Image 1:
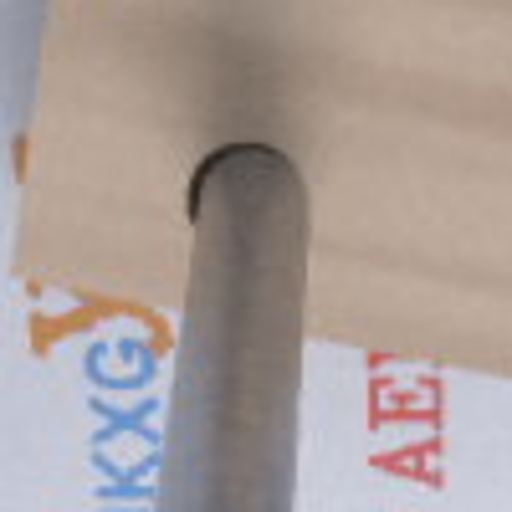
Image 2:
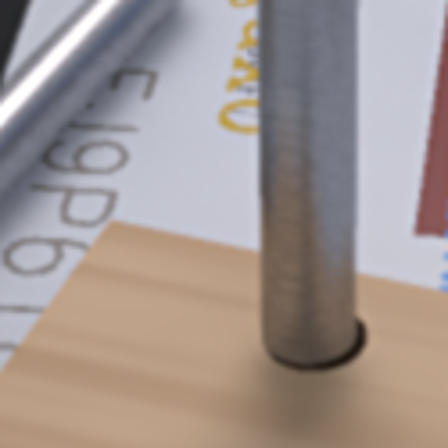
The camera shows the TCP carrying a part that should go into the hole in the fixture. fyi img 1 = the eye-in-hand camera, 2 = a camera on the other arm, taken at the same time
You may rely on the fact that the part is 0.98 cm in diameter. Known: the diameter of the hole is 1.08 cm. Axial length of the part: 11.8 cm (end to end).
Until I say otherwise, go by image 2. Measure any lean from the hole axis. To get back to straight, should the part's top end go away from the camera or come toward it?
Toward
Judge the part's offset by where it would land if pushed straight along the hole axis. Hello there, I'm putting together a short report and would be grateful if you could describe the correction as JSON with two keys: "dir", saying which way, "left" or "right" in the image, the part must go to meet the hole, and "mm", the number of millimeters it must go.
{"dir": "right", "mm": 0.7}
